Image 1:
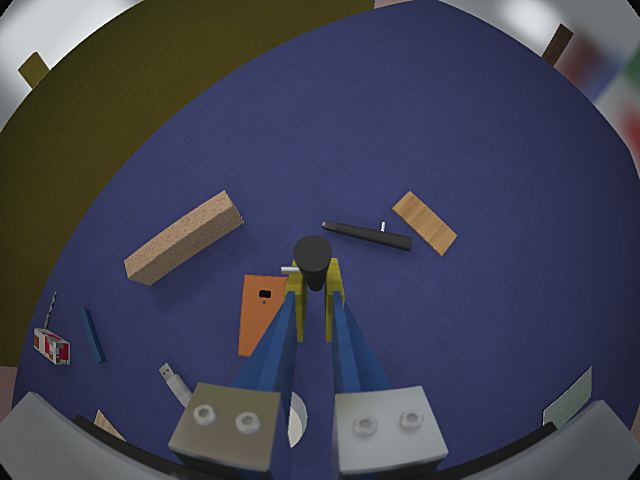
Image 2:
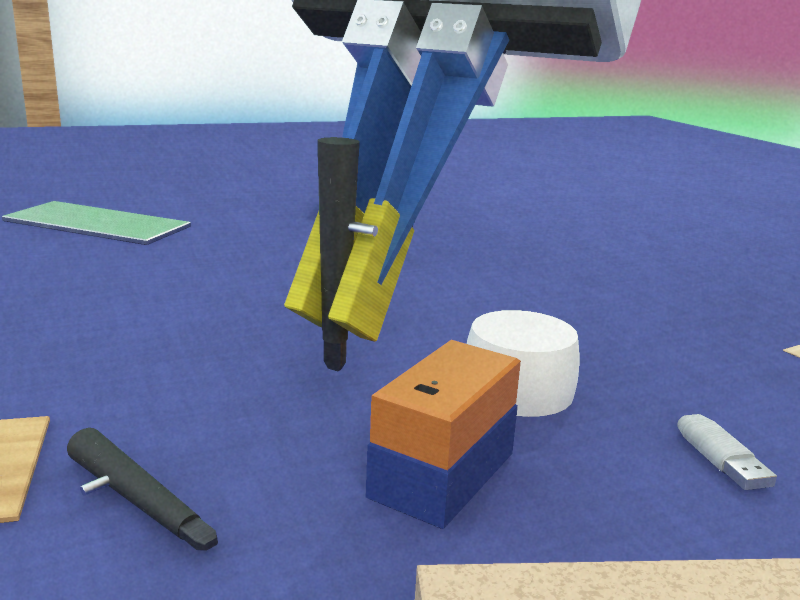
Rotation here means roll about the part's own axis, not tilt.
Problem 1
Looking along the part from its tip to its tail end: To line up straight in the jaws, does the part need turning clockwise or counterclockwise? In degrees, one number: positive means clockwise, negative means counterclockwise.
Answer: 0

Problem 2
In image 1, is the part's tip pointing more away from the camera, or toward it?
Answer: Away
